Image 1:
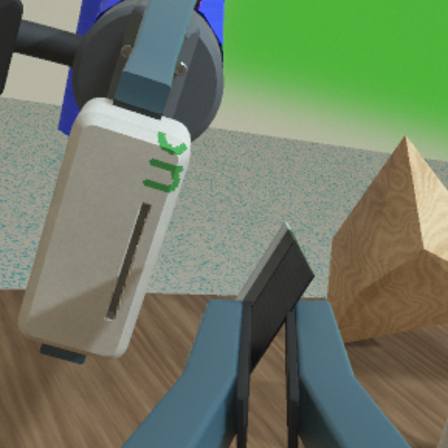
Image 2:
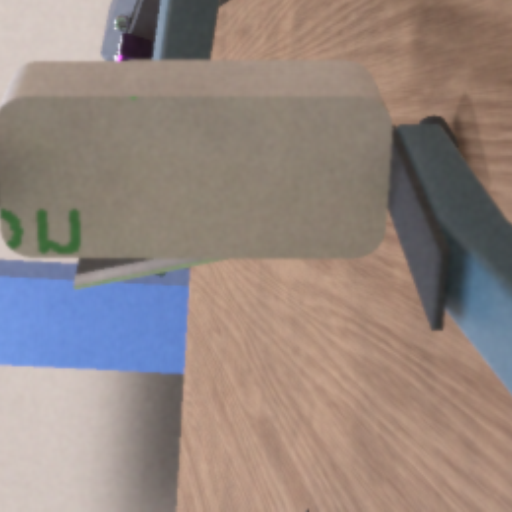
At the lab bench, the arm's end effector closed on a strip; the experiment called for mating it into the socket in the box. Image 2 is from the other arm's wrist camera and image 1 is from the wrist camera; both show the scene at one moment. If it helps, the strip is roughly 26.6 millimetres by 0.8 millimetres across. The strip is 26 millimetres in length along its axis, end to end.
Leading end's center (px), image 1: (251, 277)
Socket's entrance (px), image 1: (127, 263)
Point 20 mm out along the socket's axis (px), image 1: (118, 304)
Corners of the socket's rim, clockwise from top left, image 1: (142, 203), (150, 205), (113, 320), (105, 318)
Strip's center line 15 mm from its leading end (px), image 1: (263, 310)
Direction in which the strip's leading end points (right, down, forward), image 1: [-0.14, -0.35, 0.93]
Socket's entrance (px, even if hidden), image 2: (205, 170)
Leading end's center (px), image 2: (150, 272)
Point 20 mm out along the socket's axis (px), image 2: (203, 118)
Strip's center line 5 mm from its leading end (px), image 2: (151, 259)
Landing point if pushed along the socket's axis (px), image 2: (148, 306)
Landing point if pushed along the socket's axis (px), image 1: (248, 257)
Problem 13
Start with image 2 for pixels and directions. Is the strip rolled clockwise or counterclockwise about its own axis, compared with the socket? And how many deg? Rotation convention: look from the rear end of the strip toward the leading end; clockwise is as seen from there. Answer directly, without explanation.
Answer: 12° clockwise
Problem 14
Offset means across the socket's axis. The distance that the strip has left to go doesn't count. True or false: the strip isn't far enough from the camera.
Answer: False
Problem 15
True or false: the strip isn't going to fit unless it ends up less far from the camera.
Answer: True
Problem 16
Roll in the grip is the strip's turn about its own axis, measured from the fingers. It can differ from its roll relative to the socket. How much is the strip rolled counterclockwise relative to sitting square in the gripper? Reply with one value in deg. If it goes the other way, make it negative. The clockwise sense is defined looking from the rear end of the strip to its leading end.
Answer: -31
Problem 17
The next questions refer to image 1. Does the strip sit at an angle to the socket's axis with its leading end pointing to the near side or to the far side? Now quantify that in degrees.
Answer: 0°
